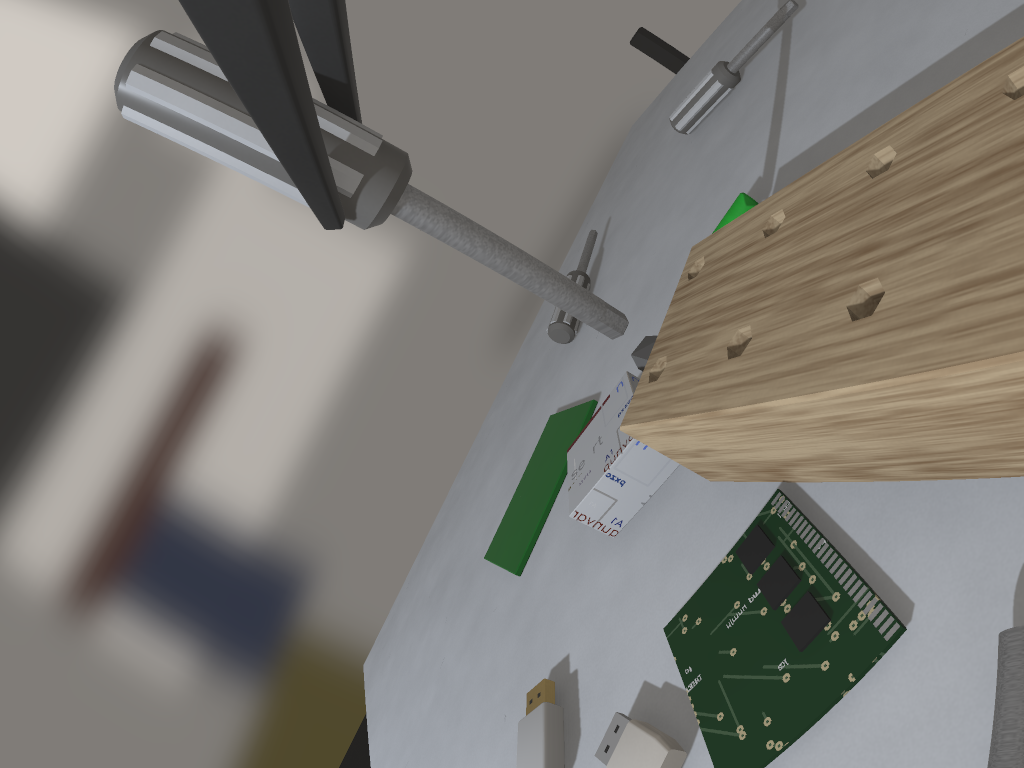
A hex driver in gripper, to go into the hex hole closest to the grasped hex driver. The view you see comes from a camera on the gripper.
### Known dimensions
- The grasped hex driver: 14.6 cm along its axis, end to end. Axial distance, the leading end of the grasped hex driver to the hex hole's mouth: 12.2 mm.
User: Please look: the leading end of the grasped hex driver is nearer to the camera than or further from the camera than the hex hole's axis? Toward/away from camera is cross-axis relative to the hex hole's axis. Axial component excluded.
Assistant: Further
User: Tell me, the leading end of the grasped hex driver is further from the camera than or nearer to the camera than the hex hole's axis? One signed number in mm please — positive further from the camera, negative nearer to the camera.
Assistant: 11
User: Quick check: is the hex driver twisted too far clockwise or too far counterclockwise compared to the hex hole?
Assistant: counterclockwise
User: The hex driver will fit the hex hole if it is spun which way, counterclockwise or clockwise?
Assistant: clockwise
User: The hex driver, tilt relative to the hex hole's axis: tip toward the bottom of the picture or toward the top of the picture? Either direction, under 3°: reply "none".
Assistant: none
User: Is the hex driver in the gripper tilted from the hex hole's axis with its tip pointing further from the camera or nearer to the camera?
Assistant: Further
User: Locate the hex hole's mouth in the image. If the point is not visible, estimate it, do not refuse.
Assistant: [657, 369]
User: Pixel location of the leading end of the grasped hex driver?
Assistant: [619, 327]
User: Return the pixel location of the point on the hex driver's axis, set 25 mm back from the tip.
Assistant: [553, 287]
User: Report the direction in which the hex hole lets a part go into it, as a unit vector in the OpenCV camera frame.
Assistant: [0.86, 0.48, 0.17]
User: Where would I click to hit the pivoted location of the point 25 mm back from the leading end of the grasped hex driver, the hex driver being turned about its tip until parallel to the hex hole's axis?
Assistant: [546, 283]
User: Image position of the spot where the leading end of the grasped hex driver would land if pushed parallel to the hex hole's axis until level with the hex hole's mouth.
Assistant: [653, 348]
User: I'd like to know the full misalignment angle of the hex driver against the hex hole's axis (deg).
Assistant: 18
